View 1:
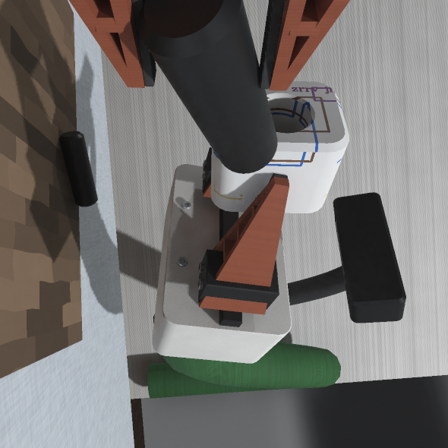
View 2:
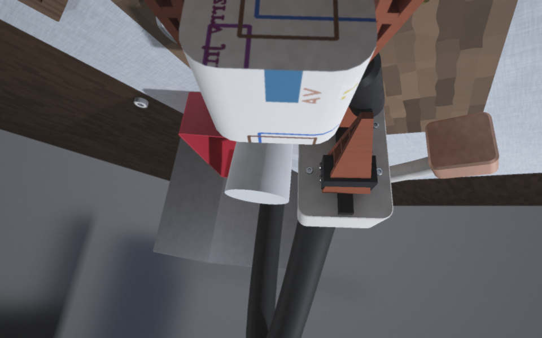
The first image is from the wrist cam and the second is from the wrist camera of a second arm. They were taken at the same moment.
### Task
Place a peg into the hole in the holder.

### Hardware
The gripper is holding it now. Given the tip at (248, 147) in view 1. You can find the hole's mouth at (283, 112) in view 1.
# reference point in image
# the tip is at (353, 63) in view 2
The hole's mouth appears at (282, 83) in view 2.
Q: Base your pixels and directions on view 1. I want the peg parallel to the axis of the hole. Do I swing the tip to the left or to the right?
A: left
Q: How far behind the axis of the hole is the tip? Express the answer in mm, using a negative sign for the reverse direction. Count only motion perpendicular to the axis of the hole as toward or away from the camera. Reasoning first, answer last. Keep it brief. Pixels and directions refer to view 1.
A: View 1: tip at (248, 147), hole at (283, 112)
View 2: tip at (353, 63), hole at (282, 83)
Let g be the gap along the axis, d the offset away from view 1's camera, and s the offset to the right in view 1
s ≈ -8.9 mm
In view 1 it looks -11.1 mm out along the axis: 0.8 g + 0.6 d + 0.02 s = -11.1
In view 2 it looks 24.1 mm across the axis (right is positive): -0.98 d + 0.19 s = 24.1
Solving: g = 6.1 mm, d = -26.3 mm
Answer: -26.3
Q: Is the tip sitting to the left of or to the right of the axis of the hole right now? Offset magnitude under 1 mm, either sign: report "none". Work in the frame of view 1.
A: left
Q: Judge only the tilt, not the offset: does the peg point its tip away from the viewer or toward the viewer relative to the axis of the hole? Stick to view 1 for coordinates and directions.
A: away
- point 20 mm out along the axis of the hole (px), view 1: (295, 55)
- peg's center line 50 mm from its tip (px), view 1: (193, 22)
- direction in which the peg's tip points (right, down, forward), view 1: [0.28, 0.22, 0.93]
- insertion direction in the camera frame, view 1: [-0.01, 0.58, 0.81]
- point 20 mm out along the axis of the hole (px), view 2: (280, 116)
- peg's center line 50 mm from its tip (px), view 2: (366, 100)
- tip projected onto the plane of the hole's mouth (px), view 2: (358, 50)
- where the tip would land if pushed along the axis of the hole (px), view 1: (246, 162)
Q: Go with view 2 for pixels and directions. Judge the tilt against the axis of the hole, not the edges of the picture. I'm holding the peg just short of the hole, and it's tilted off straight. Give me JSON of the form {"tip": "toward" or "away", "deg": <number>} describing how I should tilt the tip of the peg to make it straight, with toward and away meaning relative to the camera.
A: {"tip": "away", "deg": 22}
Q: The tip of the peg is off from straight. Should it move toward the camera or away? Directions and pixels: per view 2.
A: away
